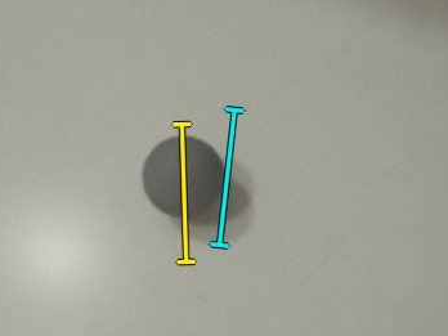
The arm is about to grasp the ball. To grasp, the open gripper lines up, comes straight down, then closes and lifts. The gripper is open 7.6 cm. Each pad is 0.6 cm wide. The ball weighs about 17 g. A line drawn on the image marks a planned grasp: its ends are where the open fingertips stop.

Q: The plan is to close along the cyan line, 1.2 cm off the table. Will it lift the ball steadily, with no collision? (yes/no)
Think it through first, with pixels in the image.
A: Open fingertips: (219, 245) and (234, 110)
Way in: clear.
The fingers overlap it by 1.7 cm from their tips.
They only catch its edge, so the first finger pushes it aside.
Answer: no
